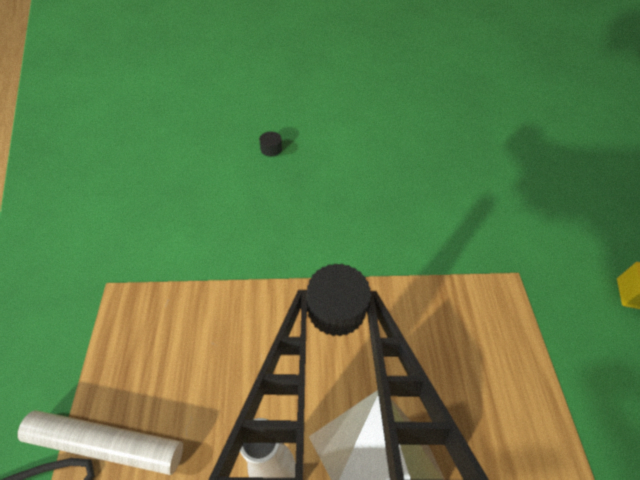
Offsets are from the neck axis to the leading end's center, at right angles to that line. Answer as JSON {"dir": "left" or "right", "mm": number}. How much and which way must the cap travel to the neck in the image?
{"dir": "left", "mm": 24}
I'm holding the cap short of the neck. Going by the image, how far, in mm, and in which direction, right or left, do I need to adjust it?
24 mm, left
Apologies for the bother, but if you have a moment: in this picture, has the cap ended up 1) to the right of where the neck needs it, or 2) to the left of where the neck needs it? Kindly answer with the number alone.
1
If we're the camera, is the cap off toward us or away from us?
away from us
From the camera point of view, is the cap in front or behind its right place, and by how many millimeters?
Behind, 34 mm
